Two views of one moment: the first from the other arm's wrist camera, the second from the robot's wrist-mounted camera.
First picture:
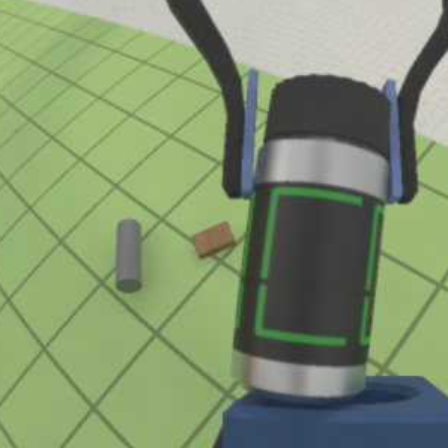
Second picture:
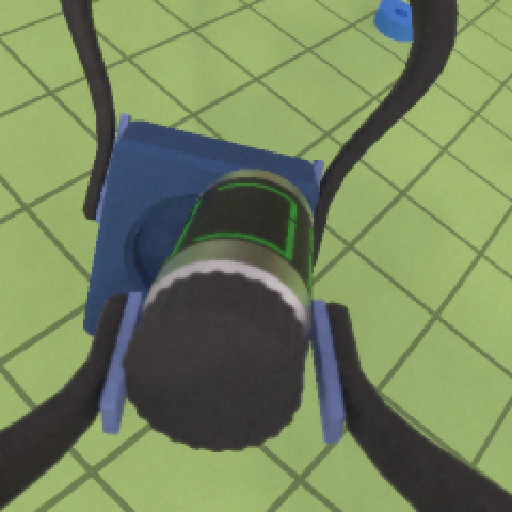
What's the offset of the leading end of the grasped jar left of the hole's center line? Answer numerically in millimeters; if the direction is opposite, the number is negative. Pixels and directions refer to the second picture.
-11.5

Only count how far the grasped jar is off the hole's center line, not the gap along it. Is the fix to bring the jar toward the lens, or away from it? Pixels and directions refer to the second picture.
Away from the lens, 13.6 mm.

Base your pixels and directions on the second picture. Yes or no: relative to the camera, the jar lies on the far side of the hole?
No

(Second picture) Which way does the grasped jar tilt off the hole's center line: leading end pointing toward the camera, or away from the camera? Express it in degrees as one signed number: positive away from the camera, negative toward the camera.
4

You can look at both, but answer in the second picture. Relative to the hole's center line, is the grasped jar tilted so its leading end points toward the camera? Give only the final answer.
no

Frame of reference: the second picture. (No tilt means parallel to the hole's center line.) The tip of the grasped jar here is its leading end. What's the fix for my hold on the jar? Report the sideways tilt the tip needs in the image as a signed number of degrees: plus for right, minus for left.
-5°

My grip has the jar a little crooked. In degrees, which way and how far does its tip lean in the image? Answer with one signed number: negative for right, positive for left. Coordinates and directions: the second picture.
-5°
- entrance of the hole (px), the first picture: (344, 390)
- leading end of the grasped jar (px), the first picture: (296, 388)
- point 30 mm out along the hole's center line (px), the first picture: (346, 265)
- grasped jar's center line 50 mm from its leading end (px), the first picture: (324, 151)
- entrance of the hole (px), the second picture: (198, 263)
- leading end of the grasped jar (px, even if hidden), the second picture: (252, 224)
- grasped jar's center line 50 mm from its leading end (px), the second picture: (222, 342)
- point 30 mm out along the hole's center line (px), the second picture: (184, 337)
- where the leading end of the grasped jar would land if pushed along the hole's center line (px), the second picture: (253, 219)
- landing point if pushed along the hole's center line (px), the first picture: (296, 399)
